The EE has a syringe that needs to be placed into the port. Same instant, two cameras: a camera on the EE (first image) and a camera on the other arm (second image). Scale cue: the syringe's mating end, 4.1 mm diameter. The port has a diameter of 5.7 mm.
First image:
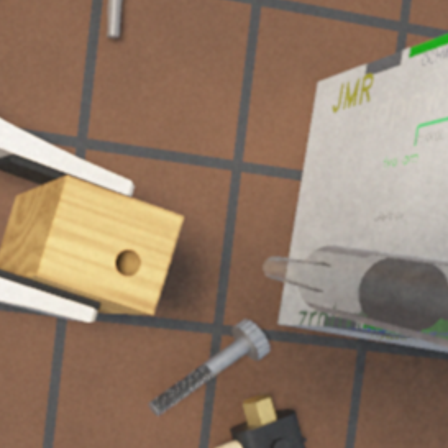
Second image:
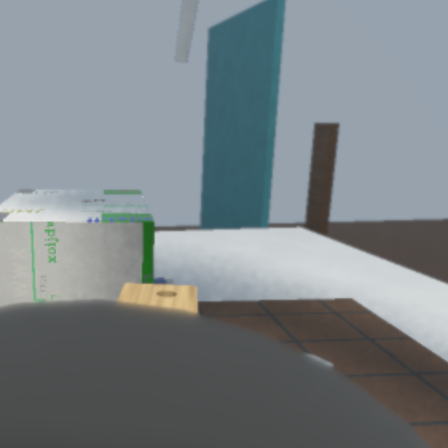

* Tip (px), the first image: [273, 267]
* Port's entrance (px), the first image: [128, 262]
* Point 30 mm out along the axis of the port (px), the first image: [184, 257]
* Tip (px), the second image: [180, 62]
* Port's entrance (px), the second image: [166, 293]
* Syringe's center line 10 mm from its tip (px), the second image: [187, 18]
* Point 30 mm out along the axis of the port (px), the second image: [169, 183]
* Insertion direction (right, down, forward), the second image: [-0.01, 0.96, 0.28]
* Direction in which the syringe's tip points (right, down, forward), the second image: [-0.14, 0.93, 0.34]
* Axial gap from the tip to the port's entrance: 6.0 cm
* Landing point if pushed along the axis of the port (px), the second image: [173, 290]
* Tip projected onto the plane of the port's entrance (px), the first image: [139, 276]
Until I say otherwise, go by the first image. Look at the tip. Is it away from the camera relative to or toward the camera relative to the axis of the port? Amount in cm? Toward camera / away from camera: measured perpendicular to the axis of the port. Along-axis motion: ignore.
Away, 0.2 cm
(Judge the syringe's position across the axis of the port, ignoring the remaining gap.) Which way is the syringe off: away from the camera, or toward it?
away
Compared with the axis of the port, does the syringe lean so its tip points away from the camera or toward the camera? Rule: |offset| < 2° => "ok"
Away
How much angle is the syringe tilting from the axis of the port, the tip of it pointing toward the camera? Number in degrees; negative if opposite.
-5.8
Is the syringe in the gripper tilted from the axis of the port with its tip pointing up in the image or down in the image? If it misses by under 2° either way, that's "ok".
Up
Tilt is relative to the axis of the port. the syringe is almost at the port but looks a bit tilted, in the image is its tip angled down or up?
its tip is angled up.
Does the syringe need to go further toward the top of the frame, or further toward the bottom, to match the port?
Further toward the top
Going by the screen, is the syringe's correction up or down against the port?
The correction is up on the screen.
